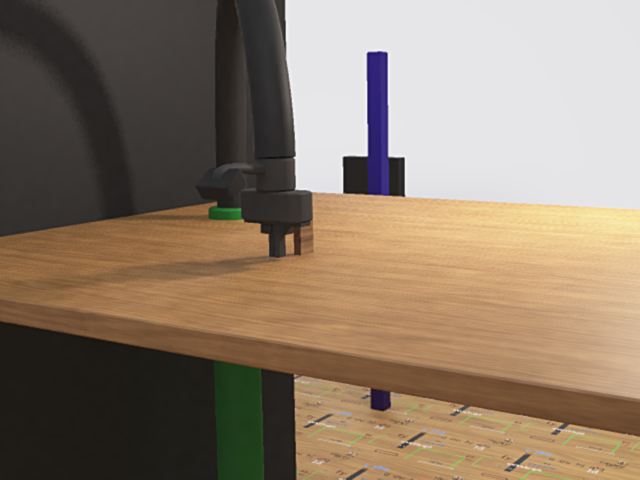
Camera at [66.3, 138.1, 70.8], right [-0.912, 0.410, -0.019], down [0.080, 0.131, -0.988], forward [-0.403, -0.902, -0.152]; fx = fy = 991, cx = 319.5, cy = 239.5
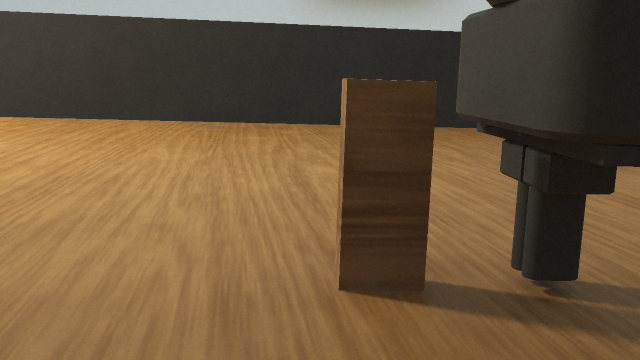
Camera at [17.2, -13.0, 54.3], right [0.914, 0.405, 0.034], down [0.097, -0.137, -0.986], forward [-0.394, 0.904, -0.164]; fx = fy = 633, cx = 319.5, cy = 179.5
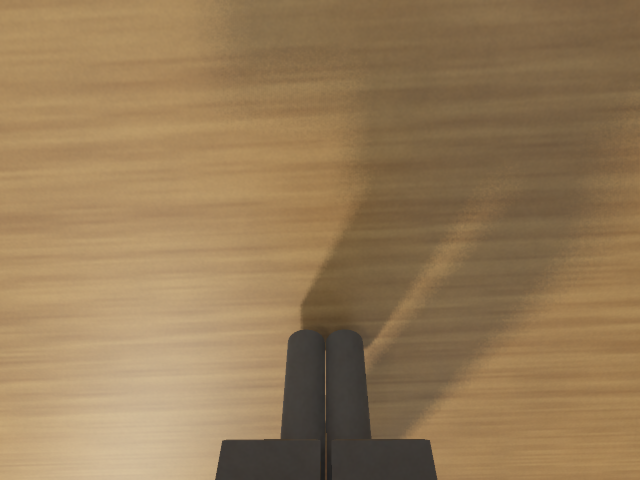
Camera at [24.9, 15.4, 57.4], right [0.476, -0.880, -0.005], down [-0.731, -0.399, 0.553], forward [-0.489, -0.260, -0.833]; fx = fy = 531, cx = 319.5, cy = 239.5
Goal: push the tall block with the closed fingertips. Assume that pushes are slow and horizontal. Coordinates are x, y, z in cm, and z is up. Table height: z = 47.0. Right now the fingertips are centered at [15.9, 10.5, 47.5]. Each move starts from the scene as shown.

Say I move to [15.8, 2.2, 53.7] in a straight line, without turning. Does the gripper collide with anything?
No

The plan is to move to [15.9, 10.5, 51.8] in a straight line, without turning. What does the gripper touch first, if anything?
Nothing

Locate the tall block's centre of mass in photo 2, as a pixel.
[383, 185]

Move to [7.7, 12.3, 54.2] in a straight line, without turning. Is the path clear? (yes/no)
yes
